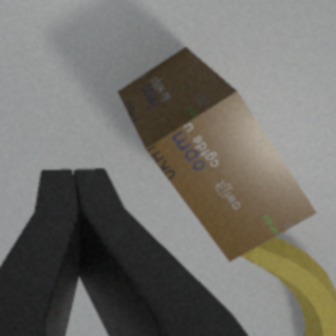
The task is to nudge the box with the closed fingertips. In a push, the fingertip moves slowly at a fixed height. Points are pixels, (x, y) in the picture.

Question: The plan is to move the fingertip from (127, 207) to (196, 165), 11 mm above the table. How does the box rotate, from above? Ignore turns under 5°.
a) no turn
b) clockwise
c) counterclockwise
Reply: c
